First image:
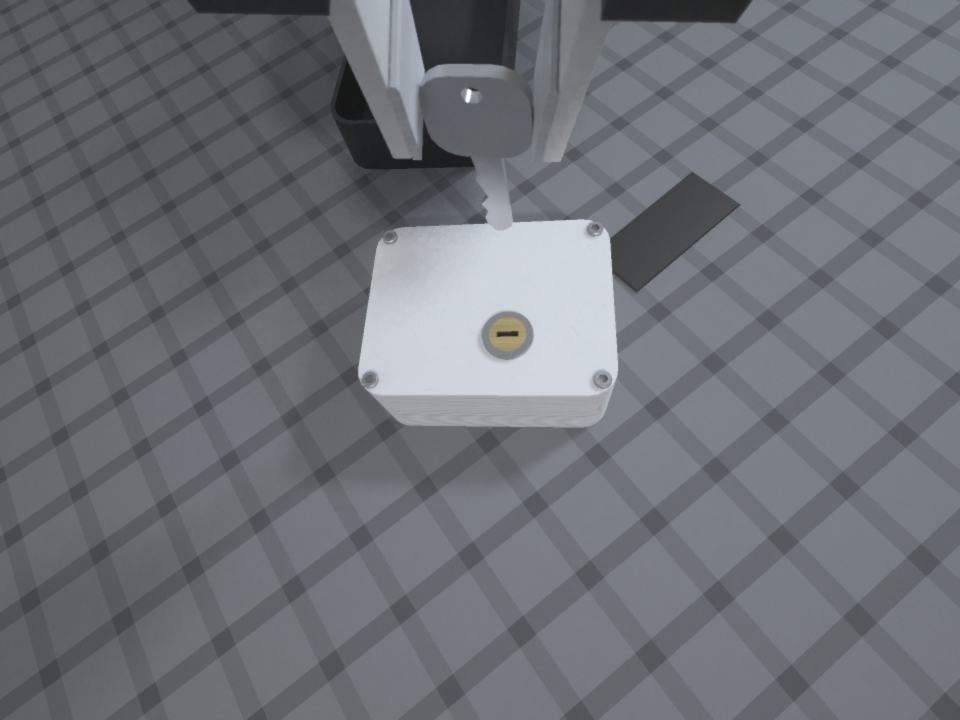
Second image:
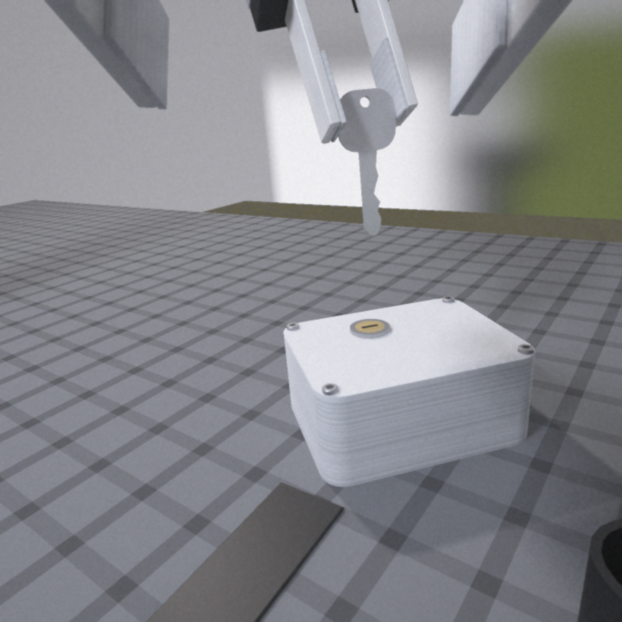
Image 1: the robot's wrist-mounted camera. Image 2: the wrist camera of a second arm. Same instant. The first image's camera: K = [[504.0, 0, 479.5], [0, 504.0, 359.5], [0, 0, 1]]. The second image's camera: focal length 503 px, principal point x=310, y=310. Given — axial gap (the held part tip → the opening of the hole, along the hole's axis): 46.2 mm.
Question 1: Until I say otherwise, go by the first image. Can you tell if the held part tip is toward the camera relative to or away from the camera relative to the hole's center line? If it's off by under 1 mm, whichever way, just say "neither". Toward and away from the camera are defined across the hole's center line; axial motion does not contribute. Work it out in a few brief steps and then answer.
The first image: tip at x=500, y=227, hole at x=507, y=334
The second image: tip at x=373, y=235, hole at x=369, y=326
Let g be the gap along the axis, d the offset away from the first image's camera, and s the offset to the right in the first image
s ≈ 3.0 mm
In the first image it looks 30.7 mm out along the axis: 0.44 g + 0.9 d - 0.02 s = 30.7
In the second image it looks 37.6 mm out along the axis: 0.92 g - 0.35 d - 0.2 s = 37.6
Solving: g = 46.0 mm, d = 11.7 mm
Final answer: Away
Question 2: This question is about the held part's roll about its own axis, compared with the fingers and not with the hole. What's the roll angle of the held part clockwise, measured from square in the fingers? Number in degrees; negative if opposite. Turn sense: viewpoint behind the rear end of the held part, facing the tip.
+8
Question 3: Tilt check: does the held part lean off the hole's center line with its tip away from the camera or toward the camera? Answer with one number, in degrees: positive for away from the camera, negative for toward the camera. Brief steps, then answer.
If it were straight, the held part would be seen about 38° from end-on
It's seen about 31° from end-on
Its rear end leans 38 - 31 = 7° toward the camera, so its tip points away from the camera
Final answer: +7
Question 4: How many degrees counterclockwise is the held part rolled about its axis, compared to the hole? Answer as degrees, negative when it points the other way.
-8
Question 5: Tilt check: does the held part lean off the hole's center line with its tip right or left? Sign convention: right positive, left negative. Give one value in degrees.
+2
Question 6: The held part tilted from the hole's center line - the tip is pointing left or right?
Right
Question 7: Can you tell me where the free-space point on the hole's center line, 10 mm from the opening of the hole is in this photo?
x=505, y=321
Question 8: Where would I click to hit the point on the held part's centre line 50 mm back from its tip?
x=473, y=95
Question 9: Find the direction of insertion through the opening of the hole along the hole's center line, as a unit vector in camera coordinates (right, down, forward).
[0.13, 0.39, 0.91]
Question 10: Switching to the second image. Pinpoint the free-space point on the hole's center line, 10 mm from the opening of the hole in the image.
x=369, y=306
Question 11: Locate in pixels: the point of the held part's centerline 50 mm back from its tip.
x=364, y=106
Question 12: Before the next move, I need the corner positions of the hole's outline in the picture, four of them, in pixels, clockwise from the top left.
x=360, y=327, x=376, y=324, x=378, y=325, x=362, y=328
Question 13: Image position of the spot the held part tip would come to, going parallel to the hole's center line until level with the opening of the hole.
x=376, y=336
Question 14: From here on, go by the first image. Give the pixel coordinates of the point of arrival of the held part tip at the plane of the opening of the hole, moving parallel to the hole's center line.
x=511, y=305
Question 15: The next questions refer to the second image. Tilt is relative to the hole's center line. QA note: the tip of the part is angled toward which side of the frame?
Right
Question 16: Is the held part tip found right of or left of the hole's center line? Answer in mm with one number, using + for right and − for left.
+3.1
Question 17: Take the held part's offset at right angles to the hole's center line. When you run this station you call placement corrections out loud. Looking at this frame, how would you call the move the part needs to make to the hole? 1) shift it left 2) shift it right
1
